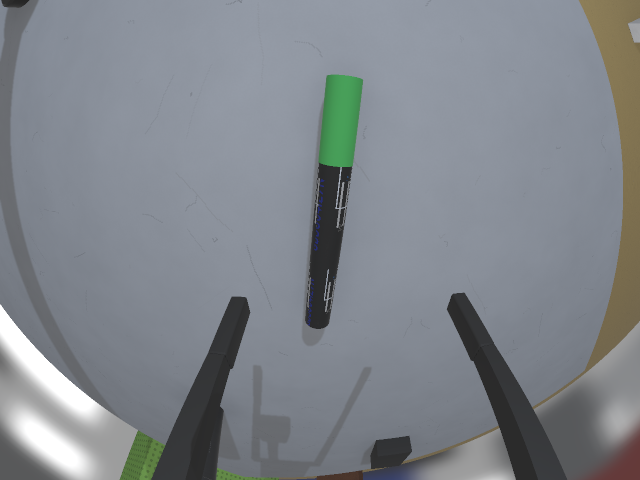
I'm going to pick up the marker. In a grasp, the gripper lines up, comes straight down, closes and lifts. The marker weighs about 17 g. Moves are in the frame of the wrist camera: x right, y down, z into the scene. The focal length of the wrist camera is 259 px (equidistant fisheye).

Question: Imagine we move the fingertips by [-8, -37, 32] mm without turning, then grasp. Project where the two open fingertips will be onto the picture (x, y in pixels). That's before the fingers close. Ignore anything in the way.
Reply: [249, 220] and [407, 219]

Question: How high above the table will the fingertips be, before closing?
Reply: 7 mm

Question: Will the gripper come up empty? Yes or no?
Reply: No
